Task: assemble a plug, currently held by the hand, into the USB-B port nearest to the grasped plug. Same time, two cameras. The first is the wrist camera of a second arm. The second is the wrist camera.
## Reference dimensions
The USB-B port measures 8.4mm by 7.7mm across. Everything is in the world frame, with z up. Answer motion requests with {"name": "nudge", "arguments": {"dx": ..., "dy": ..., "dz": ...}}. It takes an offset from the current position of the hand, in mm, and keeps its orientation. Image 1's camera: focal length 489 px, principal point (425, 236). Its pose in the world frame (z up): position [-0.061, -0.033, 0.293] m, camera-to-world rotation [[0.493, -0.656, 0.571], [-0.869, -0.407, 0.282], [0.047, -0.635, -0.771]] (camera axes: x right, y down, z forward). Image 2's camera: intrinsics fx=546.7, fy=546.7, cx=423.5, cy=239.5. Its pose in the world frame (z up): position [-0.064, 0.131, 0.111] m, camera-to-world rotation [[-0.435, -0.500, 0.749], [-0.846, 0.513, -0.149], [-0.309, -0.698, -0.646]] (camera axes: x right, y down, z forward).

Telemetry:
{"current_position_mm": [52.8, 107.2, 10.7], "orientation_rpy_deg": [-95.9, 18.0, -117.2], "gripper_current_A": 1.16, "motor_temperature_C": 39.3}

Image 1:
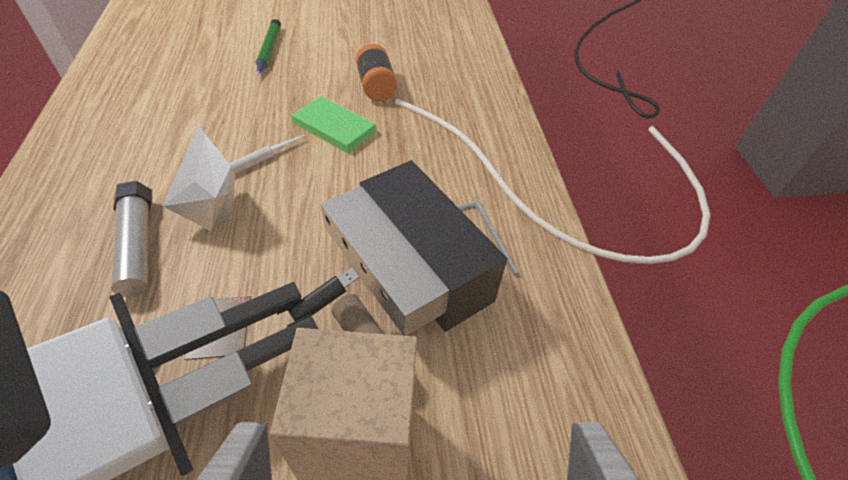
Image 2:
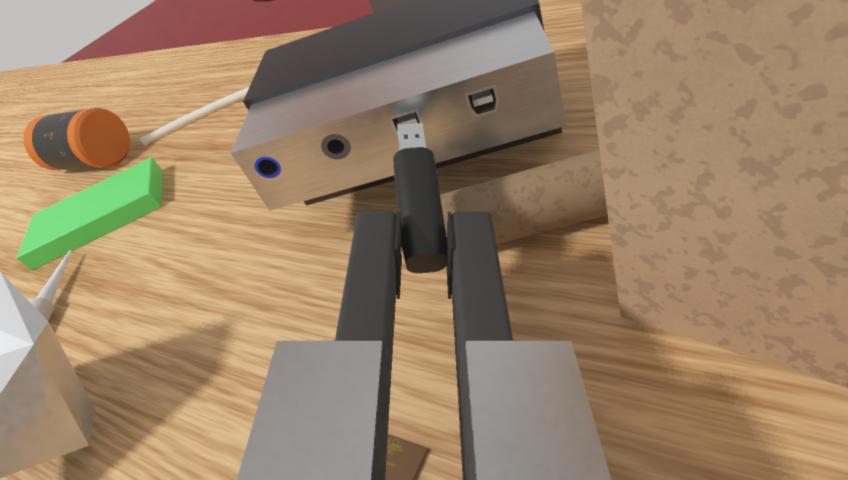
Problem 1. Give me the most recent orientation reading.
[-95.9, 18.0, -117.2]

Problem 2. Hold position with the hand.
{"name": "nudge", "arguments": {"dx": 0.0, "dy": 0.0, "dz": 0.0}}
